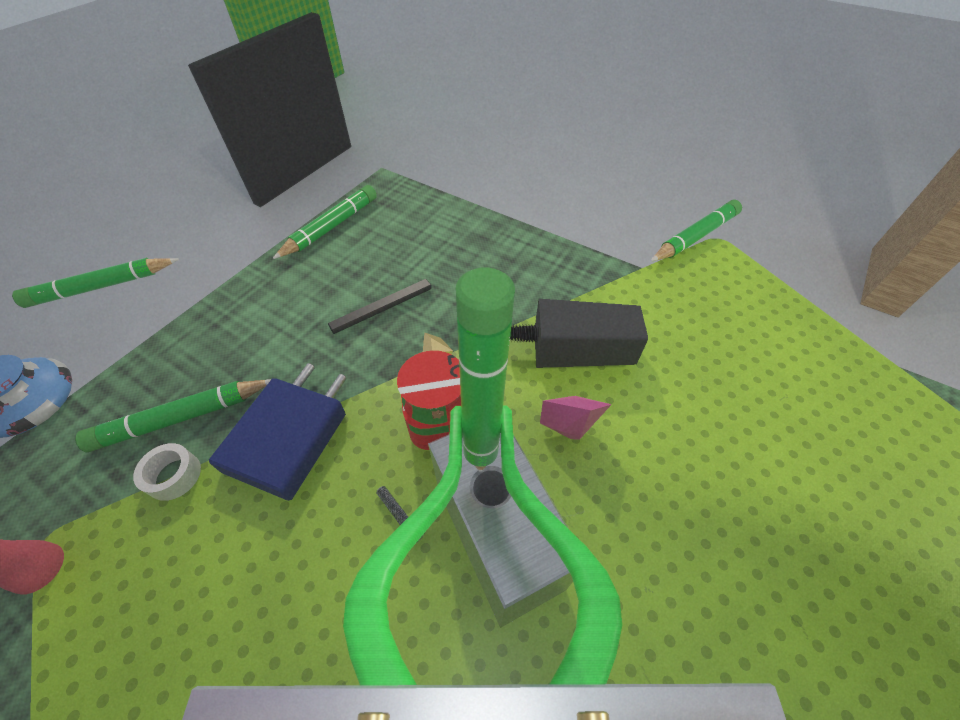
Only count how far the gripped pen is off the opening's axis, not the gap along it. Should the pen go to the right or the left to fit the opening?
It should go to the right.

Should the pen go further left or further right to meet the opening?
right

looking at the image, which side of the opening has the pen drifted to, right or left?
left

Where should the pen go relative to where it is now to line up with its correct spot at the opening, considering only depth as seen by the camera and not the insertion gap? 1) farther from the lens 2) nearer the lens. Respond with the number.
2

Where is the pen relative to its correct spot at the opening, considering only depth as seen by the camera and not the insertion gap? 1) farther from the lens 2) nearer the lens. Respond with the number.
1

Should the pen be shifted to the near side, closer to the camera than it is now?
Yes
